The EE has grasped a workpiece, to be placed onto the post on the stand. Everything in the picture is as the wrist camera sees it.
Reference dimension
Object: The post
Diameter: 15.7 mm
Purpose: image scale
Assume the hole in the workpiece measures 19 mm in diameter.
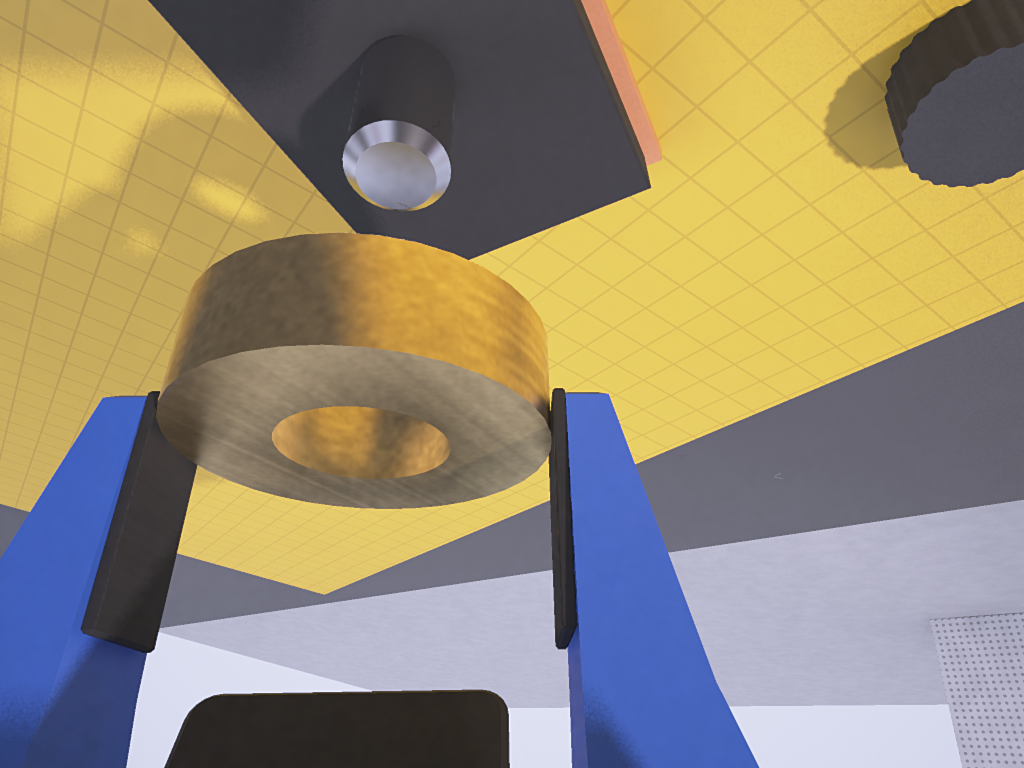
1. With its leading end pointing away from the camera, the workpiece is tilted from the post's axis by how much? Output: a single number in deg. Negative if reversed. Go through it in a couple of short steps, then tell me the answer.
Leading end at x=373, y=349
10 mm back along its center line: x=365, y=426
If it were straight, that would be at x=364, y=420
The difference has a component of 6.3 px away from the camera
At about 4.95 px/mm, that's 6.3 / 4.95 = 1.3 mm
Its rear end leans asin(1.3 / 10) = 7° that way, so its leading end points towards the camera
=> -7
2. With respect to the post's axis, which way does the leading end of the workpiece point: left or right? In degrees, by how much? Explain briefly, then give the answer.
Leading end at x=373, y=349
10 mm back along its center line: x=365, y=426
If it were straight, that would be at x=364, y=420
The difference has a component of 1.9 px right
At about 9.3 px/mm, that's 1.9 / 9.3 = 0.2 mm
Its rear end leans asin(0.2 / 10) = 1° that way, so its leading end points left
=> Left, 1°
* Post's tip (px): x=396, y=177
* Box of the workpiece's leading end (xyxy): [184, 231, 547, 425]
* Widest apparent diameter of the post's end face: 82 px
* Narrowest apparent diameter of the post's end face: 66 px
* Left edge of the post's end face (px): x=355, y=169
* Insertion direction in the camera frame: [-0.02, -0.80, 0.60]
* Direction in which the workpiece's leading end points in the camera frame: [-0.01, -0.87, 0.49]
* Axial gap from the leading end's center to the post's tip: 32.3 mm
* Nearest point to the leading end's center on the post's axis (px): x=373, y=348
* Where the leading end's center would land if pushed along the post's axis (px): x=396, y=178
